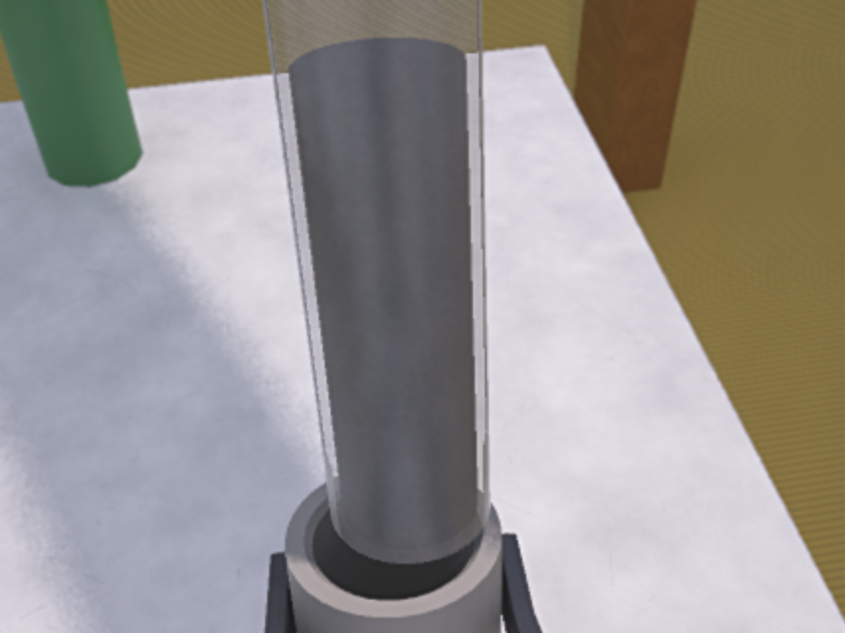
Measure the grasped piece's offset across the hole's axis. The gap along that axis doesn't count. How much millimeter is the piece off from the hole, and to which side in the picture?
3.0 mm to the right
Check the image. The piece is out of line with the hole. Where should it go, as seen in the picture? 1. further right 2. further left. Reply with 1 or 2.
2
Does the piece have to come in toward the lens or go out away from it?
in
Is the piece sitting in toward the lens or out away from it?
out
